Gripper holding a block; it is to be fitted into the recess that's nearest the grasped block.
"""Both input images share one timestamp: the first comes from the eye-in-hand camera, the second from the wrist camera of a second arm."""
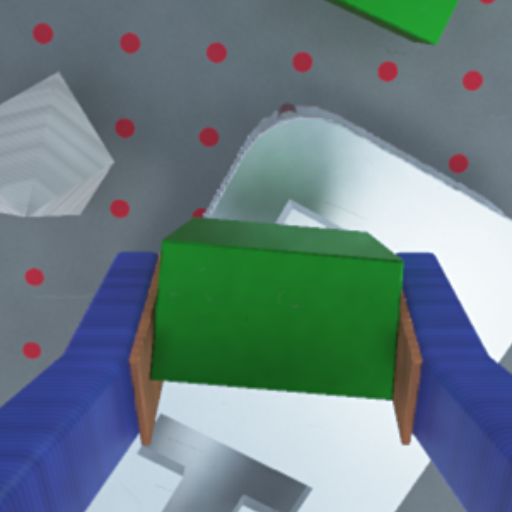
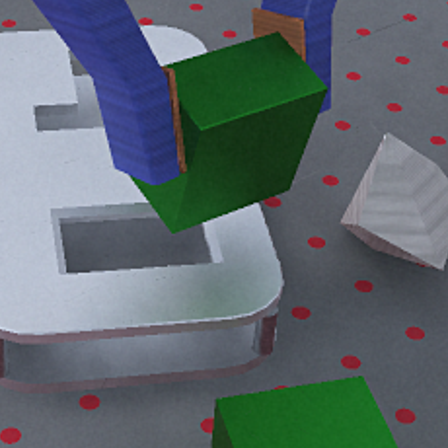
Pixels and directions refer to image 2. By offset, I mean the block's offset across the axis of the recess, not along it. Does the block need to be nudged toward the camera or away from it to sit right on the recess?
Toward it
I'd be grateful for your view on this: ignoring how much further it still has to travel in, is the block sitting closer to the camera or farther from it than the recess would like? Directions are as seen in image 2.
farther
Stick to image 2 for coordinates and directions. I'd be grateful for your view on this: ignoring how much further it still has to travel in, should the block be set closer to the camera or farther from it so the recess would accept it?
closer
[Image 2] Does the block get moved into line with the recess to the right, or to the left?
left
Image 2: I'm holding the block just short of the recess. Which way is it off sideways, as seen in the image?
Right.
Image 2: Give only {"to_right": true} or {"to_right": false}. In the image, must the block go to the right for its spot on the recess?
{"to_right": false}
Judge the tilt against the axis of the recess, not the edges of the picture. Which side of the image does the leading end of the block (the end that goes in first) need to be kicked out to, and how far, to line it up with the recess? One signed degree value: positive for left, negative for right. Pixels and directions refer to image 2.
-8°
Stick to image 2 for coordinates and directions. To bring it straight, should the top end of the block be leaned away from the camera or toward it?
Lean it 10 degrees away from the camera.
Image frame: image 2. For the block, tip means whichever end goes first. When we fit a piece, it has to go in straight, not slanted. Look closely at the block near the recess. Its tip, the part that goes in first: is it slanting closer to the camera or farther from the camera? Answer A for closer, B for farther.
B
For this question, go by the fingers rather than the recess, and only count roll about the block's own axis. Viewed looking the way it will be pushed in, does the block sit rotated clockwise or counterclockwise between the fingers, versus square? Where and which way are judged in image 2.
clockwise
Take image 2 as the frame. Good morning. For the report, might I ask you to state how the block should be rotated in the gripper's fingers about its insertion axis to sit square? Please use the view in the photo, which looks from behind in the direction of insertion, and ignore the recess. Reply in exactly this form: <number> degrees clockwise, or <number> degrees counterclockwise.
5 degrees counterclockwise
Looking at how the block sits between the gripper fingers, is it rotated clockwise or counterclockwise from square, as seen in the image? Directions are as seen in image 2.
Clockwise
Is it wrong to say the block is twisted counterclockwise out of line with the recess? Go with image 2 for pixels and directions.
No
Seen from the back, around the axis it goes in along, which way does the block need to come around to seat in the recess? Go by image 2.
Clockwise
